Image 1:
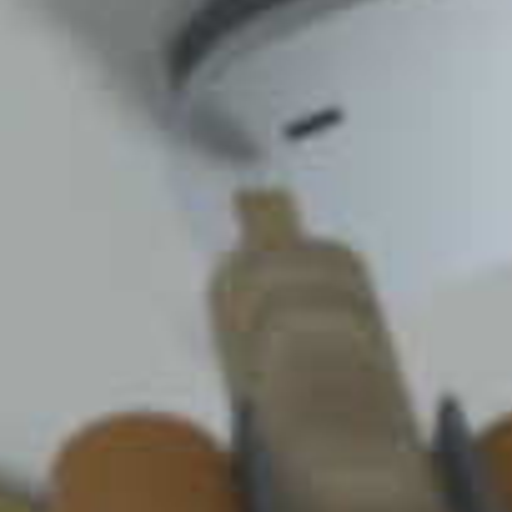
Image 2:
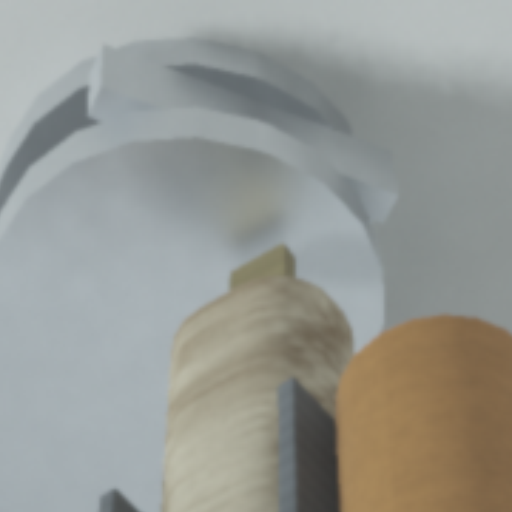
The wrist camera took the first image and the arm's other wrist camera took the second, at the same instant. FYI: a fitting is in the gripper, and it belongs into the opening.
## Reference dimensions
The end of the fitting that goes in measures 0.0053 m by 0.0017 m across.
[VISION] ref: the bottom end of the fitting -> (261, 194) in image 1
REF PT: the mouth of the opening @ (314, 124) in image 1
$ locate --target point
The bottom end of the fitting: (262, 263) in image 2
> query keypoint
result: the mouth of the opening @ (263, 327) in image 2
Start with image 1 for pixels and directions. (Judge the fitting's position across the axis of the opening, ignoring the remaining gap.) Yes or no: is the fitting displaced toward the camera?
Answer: No

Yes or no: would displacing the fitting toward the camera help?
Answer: Yes

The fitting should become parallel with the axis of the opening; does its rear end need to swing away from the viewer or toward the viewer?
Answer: toward

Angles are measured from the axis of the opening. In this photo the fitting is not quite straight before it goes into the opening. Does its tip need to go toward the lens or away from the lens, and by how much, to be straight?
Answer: Away from the lens, 2°

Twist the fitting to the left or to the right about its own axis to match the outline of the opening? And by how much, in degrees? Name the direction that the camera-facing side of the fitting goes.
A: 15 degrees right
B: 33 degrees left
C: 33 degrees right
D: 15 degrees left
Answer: B

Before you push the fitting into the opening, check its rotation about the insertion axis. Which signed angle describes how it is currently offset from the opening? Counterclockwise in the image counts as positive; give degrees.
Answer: -33°

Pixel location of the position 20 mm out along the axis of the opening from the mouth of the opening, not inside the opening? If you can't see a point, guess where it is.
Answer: (362, 271)

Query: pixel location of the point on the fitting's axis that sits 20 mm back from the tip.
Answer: (306, 357)

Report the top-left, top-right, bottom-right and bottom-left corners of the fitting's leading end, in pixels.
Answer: (234, 186), (291, 189), (288, 203), (231, 200)

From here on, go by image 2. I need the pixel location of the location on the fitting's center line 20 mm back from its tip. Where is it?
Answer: (262, 410)

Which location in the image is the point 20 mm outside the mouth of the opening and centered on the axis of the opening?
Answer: (273, 478)

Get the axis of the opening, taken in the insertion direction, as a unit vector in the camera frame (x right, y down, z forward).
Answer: [-0.04, -0.62, 0.78]

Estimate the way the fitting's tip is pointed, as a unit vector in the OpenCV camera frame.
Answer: [0.00, -0.60, 0.80]

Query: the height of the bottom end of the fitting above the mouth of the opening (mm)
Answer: 2.1

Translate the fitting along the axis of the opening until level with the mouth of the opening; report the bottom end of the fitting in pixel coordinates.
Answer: (261, 249)

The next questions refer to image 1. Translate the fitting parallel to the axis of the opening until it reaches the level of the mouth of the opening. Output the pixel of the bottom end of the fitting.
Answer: (257, 180)
